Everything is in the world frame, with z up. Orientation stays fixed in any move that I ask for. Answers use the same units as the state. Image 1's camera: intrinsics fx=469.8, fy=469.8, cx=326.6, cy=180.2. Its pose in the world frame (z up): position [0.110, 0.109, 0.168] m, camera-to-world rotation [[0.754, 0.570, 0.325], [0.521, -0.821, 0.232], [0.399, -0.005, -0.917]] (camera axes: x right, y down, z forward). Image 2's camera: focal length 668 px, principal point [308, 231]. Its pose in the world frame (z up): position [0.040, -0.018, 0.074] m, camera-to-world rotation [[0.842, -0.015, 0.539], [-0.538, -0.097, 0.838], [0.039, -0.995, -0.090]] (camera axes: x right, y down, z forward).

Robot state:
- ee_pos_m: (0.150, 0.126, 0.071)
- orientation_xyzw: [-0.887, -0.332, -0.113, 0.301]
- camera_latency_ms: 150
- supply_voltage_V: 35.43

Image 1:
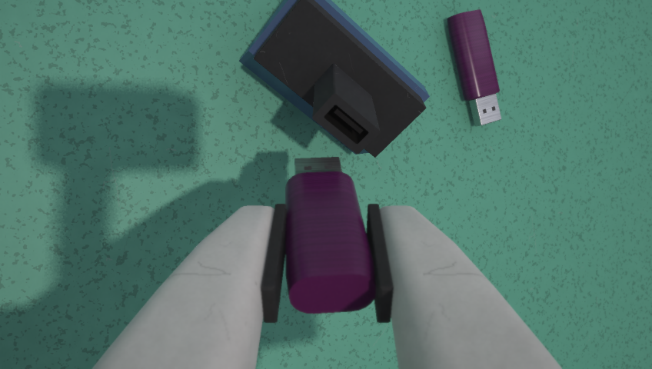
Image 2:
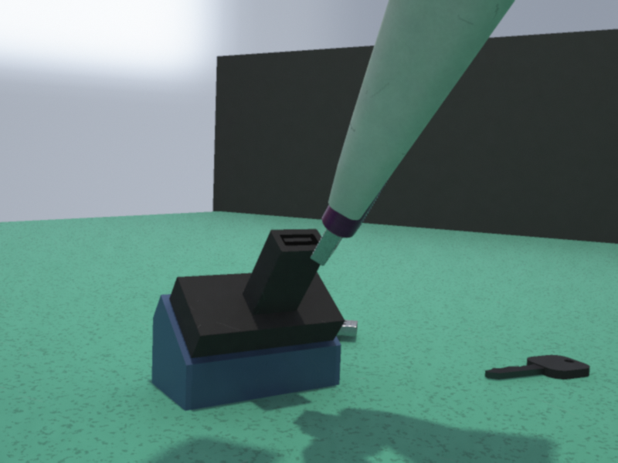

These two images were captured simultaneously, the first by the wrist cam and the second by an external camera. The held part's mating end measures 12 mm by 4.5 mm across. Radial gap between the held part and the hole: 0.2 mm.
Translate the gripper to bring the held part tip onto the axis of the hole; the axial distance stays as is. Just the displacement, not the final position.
(0.000, 0.010, 0.007)

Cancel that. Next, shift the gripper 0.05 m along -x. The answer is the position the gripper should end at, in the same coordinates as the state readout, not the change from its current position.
(0.100, 0.126, 0.071)

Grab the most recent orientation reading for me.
[-0.887, -0.332, -0.113, 0.301]
